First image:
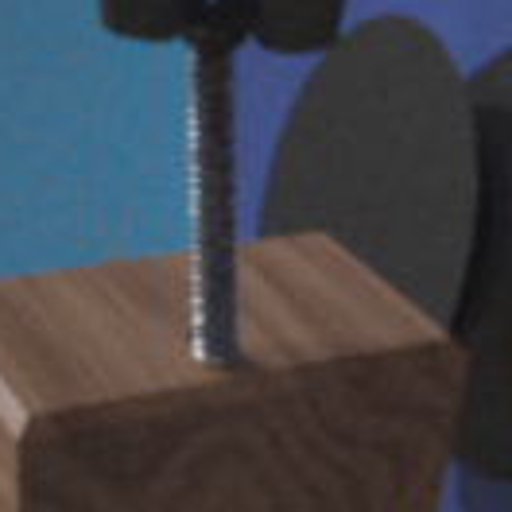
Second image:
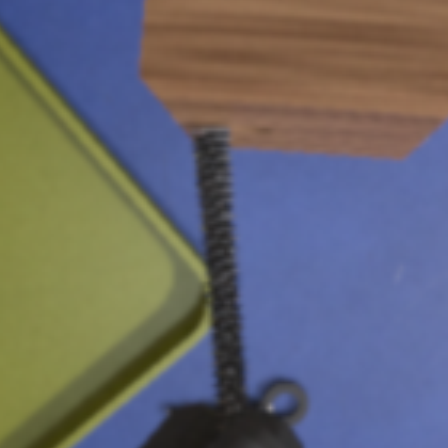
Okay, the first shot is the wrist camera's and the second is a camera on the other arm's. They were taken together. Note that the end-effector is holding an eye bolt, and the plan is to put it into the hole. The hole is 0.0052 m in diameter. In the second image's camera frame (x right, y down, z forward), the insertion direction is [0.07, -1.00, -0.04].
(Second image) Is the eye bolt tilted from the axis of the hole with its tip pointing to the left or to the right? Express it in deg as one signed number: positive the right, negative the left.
-9
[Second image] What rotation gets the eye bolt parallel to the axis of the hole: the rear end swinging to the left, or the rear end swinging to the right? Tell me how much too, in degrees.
left, 9°
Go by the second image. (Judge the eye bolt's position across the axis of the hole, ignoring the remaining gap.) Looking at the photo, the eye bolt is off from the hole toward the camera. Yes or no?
Yes
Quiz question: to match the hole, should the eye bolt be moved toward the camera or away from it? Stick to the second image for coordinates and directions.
Away from it
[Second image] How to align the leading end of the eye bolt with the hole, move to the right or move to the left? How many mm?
right, 3.6 mm
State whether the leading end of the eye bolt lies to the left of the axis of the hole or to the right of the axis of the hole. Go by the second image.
left
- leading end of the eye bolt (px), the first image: [216, 355]
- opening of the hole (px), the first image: [216, 337]
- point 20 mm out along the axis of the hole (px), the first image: [236, 125]
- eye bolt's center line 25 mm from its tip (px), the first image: [211, 67]
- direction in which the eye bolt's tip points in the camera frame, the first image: [0.02, 0.88, 0.47]
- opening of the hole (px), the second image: [247, 129]
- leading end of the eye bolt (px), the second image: [210, 129]
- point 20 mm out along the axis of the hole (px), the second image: [233, 335]
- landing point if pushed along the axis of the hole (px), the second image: [210, 124]
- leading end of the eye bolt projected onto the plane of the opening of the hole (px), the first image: [215, 359]
